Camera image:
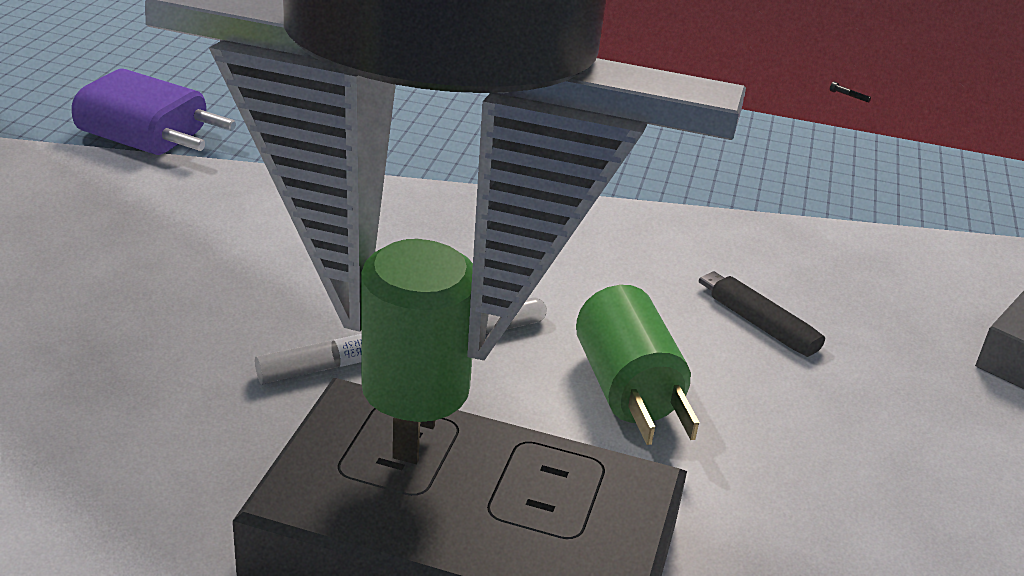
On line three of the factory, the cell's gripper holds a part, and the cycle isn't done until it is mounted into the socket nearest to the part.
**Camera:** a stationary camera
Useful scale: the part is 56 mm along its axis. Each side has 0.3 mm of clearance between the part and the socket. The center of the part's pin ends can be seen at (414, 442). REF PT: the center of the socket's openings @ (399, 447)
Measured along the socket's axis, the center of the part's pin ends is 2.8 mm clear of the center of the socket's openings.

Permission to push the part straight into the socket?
Not yet. Swing the part's back end 4° away from the camera, pivoting on its tip. Move the part 3.5 mm left and 1.0 mm away from the camera. Then slide it straight in.
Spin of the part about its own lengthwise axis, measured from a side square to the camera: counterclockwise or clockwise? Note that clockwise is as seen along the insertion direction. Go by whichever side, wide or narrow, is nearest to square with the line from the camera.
clockwise
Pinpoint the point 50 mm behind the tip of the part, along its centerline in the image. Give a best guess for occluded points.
(419, 285)
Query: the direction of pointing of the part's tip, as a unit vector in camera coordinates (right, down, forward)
[-0.08, 0.78, 0.62]
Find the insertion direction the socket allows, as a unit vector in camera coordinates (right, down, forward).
[-0.08, 0.82, 0.57]
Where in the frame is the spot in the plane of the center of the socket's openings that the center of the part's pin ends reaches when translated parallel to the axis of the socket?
(413, 451)
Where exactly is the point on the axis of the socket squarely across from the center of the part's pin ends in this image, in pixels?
(400, 439)
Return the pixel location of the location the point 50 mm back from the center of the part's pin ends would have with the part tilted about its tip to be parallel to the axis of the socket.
(421, 277)
